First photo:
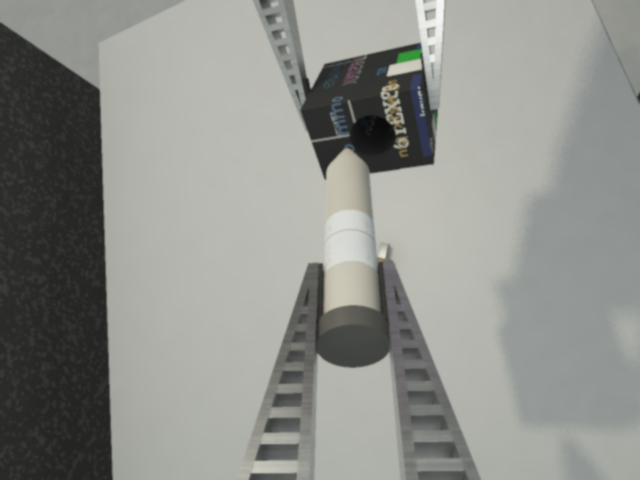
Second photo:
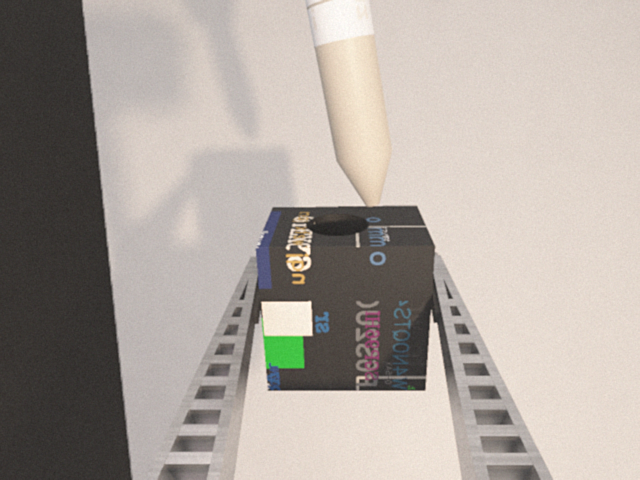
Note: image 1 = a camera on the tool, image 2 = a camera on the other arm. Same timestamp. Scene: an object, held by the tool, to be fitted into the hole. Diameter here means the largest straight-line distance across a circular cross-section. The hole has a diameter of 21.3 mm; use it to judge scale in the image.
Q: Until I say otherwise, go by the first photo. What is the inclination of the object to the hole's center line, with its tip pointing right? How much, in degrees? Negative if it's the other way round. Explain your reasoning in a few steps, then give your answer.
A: Tip at [347, 152]
50 mm back along its center line: [349, 225]
If it were straight, that would be at [324, 222]
The difference has a component of 24.9 px right
At about 2.64 px/mm, that's 24.9 / 2.64 = 9.4 mm
Its back end leans asin(9.4 / 50) = 11° that way, so its tip points left
Answer: -11
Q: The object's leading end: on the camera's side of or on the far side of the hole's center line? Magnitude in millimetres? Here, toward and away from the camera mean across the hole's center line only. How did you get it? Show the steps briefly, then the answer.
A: The first photo: tip at [347, 152], hole at [372, 136]
The second photo: tip at [372, 204], hole at [337, 224]
Let g be the gap along the axis, d the offset away from the first photo's camera, and s the offset to the right in the first photo
s ≈ -9.0 mm
In the first photo it looks 9.7 mm out along the axis: 0.5 g + 0.86 d + 0.03 s = 9.7
In the second photo it looks 6.4 mm out along the axis: 0.94 g + 0.3 d + 0.17 s = 6.4
Solving: g = 5.8 mm, d = 8.2 mm
Answer: far side, 8.2 mm
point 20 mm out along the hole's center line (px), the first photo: [366, 160]
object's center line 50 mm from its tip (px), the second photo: [345, 47]
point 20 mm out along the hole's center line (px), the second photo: [336, 165]
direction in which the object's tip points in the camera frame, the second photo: [0.19, 0.93, 0.30]
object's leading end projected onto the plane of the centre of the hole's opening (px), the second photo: [372, 220]
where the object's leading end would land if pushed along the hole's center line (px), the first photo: [349, 146]
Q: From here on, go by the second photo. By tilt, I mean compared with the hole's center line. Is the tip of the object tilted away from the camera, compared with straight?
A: No
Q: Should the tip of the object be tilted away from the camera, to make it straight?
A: Yes
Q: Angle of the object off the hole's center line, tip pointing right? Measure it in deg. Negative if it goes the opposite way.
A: 10
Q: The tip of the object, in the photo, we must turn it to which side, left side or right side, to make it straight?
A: left
